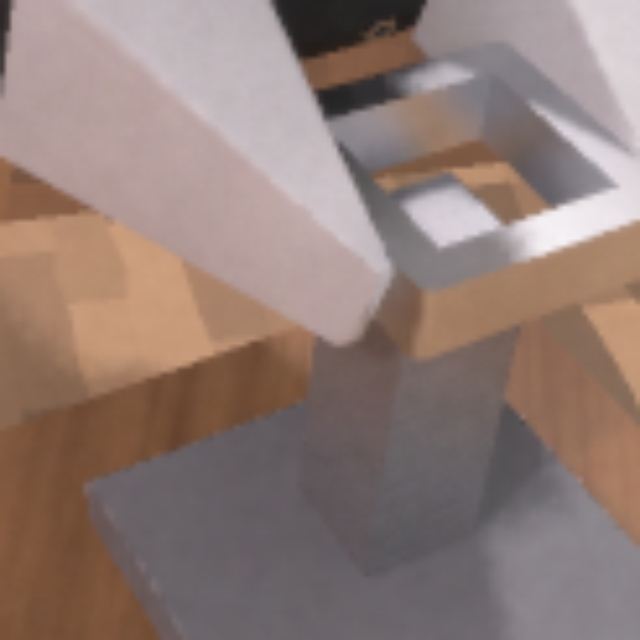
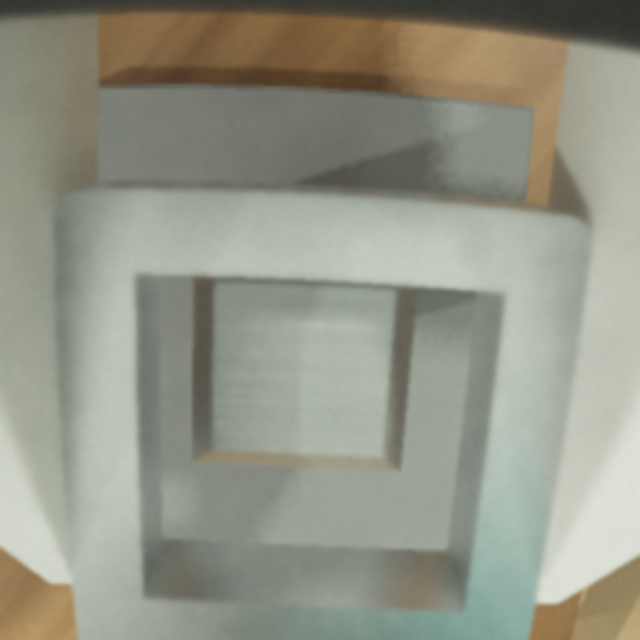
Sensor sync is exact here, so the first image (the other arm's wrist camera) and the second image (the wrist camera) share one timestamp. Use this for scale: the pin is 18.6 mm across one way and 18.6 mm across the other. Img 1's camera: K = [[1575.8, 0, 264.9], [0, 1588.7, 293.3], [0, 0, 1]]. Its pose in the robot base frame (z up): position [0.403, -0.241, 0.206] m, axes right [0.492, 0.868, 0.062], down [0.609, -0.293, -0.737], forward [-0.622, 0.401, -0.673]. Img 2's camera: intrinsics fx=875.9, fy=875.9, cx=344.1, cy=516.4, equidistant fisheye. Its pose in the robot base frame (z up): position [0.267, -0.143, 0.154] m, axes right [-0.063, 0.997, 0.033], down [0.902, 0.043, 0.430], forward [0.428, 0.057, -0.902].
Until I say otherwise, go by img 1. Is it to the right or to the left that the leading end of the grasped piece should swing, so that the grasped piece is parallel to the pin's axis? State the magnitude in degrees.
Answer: 0 degrees
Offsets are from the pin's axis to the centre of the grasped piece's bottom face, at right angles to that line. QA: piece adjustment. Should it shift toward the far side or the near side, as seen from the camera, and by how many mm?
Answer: Far side, 1.4 mm
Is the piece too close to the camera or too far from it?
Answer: Too close
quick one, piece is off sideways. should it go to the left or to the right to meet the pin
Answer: to the left
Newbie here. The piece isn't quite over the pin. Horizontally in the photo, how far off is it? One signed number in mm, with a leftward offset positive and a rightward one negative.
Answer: -2.6 mm
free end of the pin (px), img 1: [434, 221]
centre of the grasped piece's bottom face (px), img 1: [455, 222]
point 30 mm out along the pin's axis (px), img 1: [470, 10]
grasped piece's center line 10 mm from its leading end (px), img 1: [467, 156]
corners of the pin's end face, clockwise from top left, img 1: [352, 203], [449, 172], [517, 240], [417, 274]
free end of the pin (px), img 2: [301, 371]
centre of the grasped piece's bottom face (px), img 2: [312, 408]
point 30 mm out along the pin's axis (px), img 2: [293, 534]
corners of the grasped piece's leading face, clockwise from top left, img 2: [90, 180], [556, 205], [499, 607], [104, 591]
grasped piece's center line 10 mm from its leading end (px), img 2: [311, 452]
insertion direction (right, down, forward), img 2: [-0.03, -0.43, 0.90]
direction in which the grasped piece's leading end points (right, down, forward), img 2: [-0.03, -0.43, 0.90]
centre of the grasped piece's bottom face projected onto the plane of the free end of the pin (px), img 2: [312, 403]
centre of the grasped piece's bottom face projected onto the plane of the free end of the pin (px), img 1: [453, 232]
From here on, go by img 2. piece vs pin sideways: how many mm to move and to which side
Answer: 1.0 mm, left
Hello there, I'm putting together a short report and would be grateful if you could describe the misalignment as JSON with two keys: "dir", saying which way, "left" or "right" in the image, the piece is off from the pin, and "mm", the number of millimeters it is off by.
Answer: {"dir": "right", "mm": 1.0}
